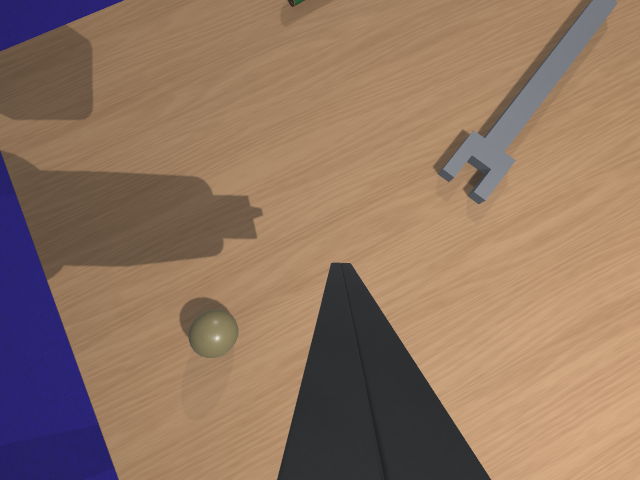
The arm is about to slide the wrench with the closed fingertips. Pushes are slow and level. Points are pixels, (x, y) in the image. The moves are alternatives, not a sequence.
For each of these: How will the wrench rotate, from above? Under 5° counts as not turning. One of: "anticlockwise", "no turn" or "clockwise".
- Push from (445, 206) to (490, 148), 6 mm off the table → no turn
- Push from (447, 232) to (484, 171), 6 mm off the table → no turn
